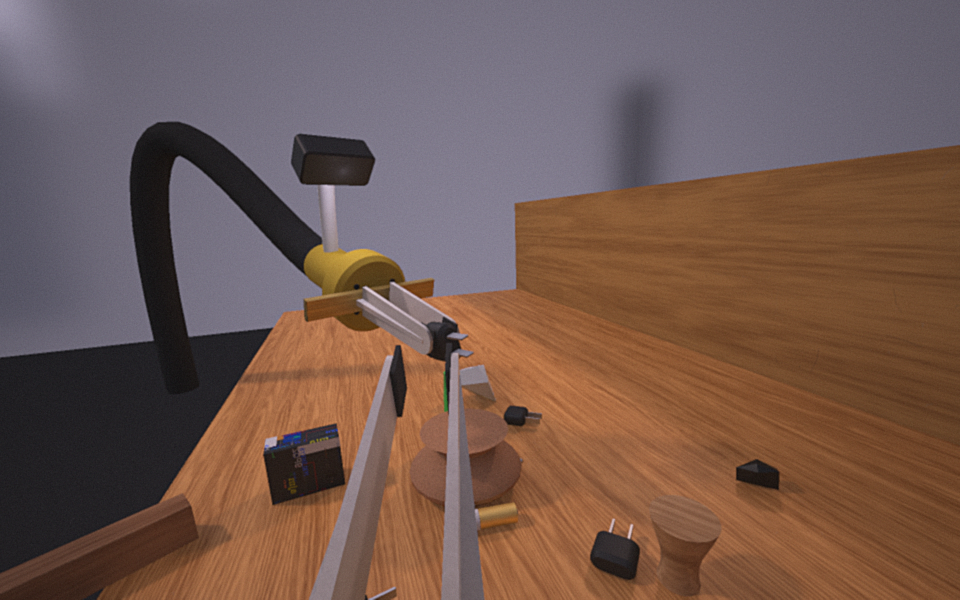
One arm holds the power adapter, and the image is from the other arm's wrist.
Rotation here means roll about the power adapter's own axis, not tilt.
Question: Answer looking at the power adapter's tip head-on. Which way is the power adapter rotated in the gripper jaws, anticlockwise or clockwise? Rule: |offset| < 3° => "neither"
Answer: Anticlockwise
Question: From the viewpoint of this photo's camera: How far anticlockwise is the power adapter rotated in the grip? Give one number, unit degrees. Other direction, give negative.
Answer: 12.3
